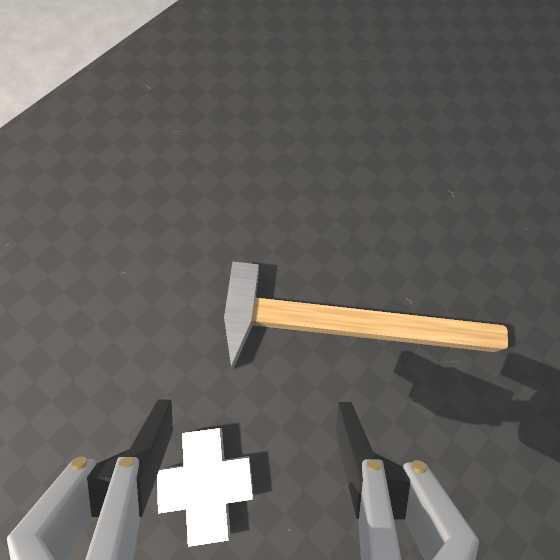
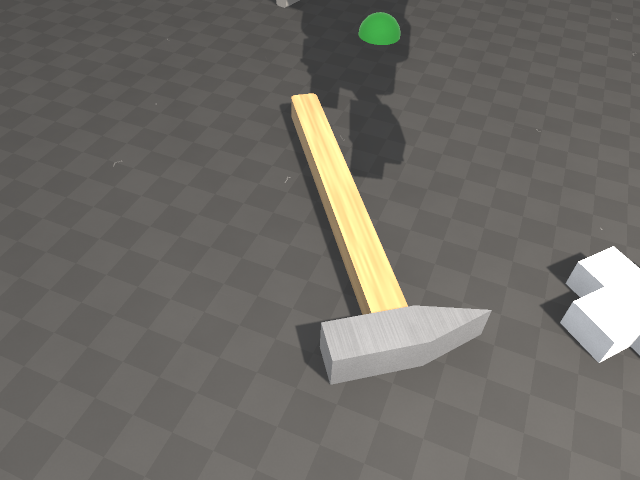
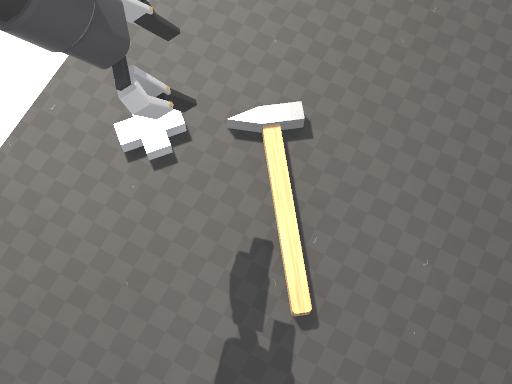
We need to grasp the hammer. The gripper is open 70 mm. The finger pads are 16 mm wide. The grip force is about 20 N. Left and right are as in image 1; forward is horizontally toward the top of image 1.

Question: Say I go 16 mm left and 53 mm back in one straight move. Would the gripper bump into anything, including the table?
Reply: No.
